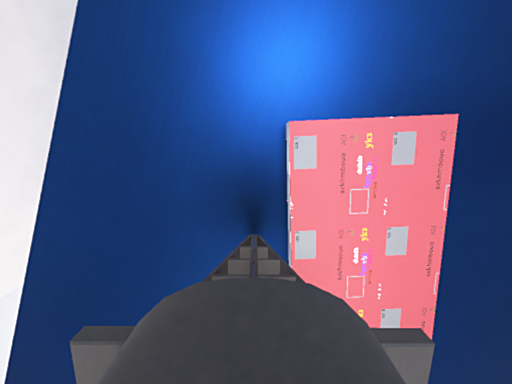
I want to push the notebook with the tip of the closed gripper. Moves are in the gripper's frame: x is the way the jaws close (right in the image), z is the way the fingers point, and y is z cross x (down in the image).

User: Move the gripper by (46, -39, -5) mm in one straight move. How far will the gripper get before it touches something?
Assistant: About 22 mm
